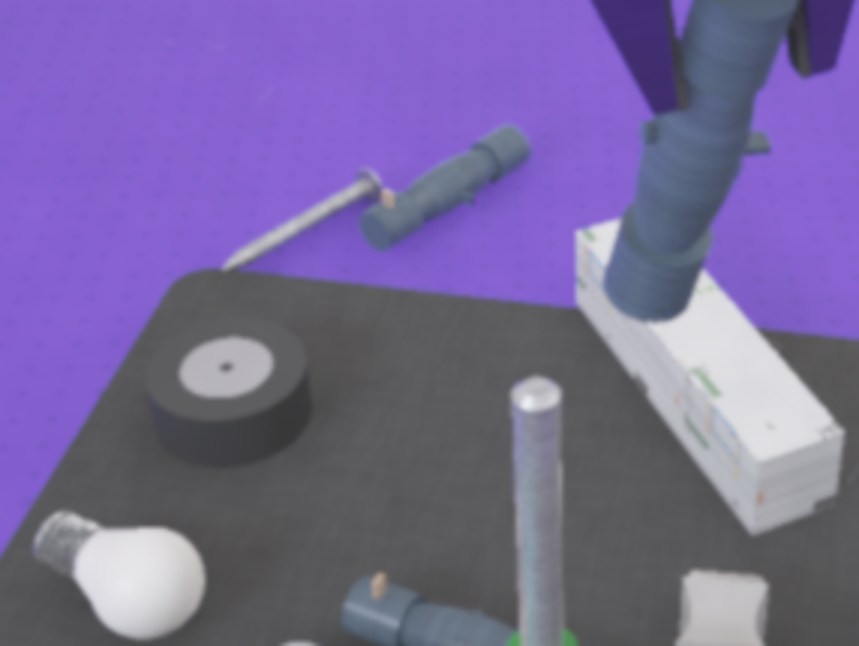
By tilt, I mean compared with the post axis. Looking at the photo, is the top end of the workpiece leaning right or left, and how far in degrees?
Right, 11°

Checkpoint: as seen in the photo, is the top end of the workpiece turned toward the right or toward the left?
right

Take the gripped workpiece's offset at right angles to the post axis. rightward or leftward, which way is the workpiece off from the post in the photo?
rightward

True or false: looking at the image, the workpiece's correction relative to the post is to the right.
False

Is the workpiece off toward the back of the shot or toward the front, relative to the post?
Toward the back

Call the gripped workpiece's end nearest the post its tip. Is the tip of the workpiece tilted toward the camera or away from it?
away

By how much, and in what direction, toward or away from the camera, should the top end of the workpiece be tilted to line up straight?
12° away from the camera
